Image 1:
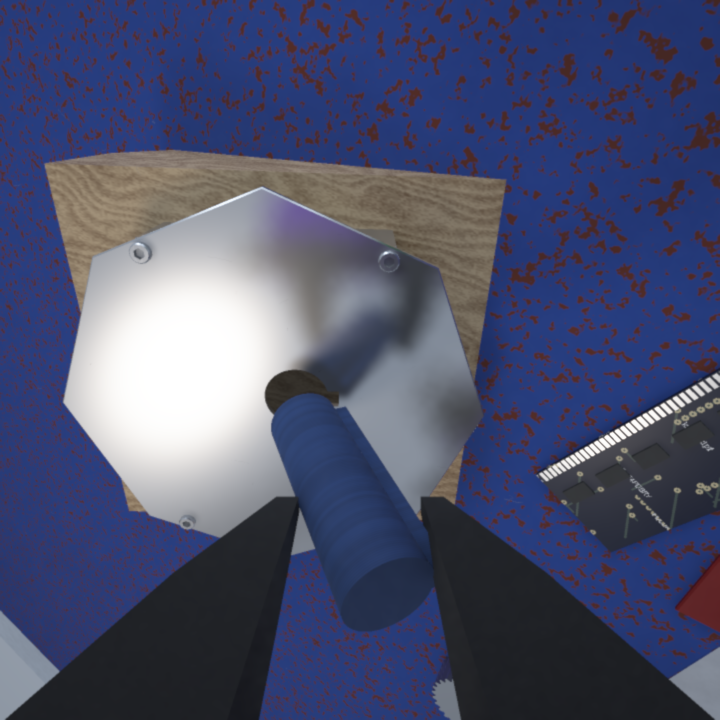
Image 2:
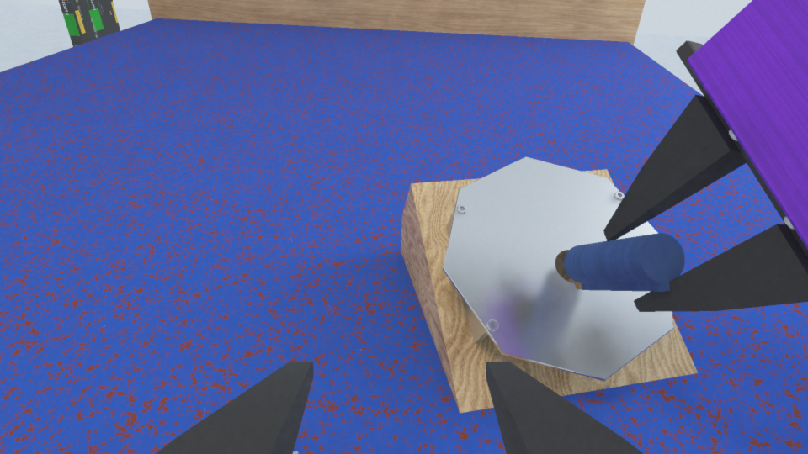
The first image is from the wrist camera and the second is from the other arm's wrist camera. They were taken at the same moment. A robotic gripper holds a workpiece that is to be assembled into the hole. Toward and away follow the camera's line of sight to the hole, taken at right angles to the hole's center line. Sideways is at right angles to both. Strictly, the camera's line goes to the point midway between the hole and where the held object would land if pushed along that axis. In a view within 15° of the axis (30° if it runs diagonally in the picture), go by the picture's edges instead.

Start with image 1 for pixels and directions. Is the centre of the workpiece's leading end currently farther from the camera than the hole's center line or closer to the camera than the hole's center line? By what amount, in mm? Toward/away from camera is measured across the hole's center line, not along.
0.8 mm farther

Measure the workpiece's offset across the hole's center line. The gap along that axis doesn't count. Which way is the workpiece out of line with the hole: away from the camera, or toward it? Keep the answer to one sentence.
It is out of line away from the camera.

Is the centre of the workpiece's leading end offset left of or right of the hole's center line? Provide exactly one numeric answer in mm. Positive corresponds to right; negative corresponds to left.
3.9

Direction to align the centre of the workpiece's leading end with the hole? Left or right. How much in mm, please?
3.9 mm left

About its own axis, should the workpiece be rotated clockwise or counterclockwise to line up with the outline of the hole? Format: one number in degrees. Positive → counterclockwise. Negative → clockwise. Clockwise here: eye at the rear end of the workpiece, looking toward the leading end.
-1.9

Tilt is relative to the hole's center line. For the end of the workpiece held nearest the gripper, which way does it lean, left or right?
right

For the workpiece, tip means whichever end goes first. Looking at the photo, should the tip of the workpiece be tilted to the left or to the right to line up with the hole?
To the right.
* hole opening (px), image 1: (296, 397)
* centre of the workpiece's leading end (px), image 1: (304, 422)
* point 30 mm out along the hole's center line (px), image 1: (282, 457)
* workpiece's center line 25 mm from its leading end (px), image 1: (330, 476)
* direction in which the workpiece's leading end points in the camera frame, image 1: [-0.37, -0.45, 0.82]
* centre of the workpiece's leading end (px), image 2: (582, 264)
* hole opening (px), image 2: (573, 266)
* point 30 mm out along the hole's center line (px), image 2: (599, 241)
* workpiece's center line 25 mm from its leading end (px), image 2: (609, 261)
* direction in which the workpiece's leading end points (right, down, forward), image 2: [-0.16, 0.12, 0.98]
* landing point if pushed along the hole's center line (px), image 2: (572, 272)
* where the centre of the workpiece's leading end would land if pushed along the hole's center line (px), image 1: (308, 402)

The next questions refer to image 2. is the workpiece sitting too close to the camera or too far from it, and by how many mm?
too close to the camera, 3.2 mm

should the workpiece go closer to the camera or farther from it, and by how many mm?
farther from the camera, 3.2 mm
